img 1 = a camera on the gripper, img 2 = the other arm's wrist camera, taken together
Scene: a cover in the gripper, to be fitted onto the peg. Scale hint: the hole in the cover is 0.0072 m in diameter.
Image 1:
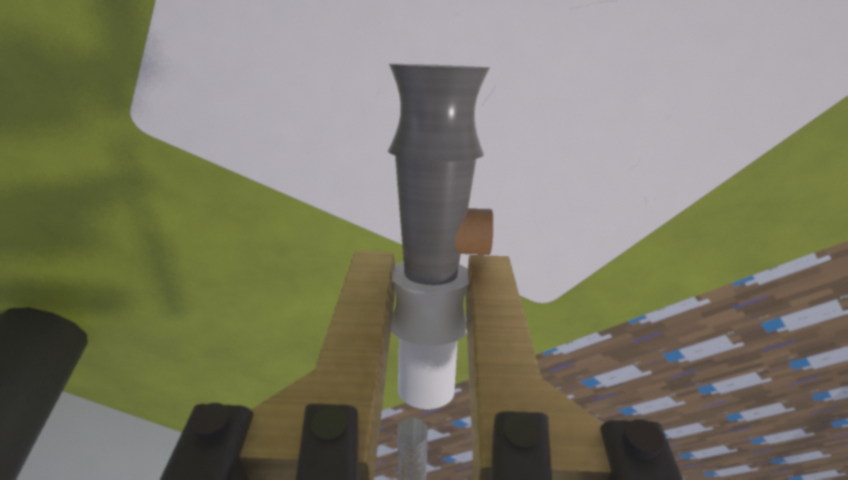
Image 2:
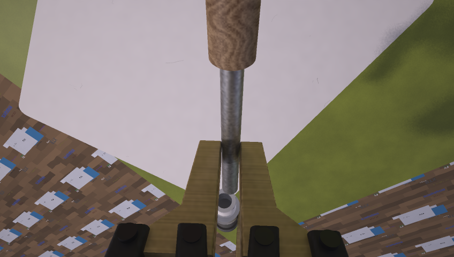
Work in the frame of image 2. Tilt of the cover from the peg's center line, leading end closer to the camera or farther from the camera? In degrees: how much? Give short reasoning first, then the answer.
Leading end at (224,200)
50 mm back along its center line: (226,216)
If it were straight, that would be at (224,242)
The difference has a component of 24.2 px farther from the camera
At about 1.59 px/mm, that's 24.2 / 1.59 = 15.2 mm
Its rear end leans asin(15.2 / 50) = 18° that way, so its leading end points closer to the camera
=> Closer, 18 degrees

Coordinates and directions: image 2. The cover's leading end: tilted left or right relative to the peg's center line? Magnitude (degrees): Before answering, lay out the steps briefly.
Leading end at (224,200)
50 mm back along its center line: (226,216)
If it were straight, that would be at (224,242)
The difference has a component of 1.4 px right
At about 1.63 px/mm, that's 1.4 / 1.63 = 0.9 mm
Its rear end leans asin(0.9 / 50) = 1° that way, so its leading end points left
=> Left, 1 degree

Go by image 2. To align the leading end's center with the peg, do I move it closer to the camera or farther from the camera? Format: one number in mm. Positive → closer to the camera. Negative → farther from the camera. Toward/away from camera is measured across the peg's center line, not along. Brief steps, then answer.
Image 2: leading end at (224,200), peg at (230,187)
Image 1: leading end at (426,391), peg at (412,431)
Let g be the gap along the axis, d the offset away from image 2's camera, and s the offset to the right in image 2
s ≈ -2.6 mm
In image 2 it looks 5.9 mm out along the axis: 0.52 g - 0.85 d - 0.02 s = 5.9
In image 1 it looks 7.5 mm out along the axis: 0.53 g + 0.84 d + 0.1 s = 7.5
Solving: g = 13.0 mm, d = 1.1 mm
=> 1.1

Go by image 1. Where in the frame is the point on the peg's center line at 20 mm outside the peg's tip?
(413,372)

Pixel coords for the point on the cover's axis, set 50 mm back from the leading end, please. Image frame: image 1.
(436,145)

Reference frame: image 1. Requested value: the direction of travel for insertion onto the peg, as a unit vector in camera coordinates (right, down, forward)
[-0.02, 0.79, 0.61]

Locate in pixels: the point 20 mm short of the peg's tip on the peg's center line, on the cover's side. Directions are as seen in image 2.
(229,209)

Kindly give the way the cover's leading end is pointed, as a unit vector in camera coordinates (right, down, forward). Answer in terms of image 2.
[-0.02, -0.43, -0.90]

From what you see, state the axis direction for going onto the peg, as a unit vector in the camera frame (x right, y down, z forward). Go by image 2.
[0.00, -0.69, -0.73]

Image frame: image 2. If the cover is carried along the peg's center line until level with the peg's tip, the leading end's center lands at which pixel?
(224,185)

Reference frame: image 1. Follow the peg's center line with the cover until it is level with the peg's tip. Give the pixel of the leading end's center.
(424,428)
